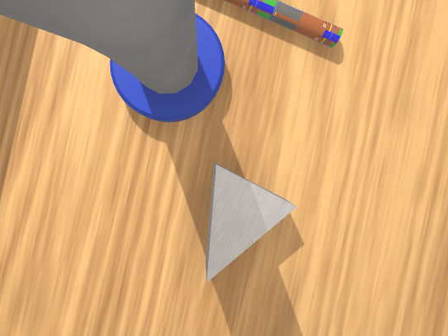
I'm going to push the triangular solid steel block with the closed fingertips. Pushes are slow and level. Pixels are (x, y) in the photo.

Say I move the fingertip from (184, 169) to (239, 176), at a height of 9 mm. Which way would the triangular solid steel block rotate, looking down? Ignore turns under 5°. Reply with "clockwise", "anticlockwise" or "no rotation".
clockwise
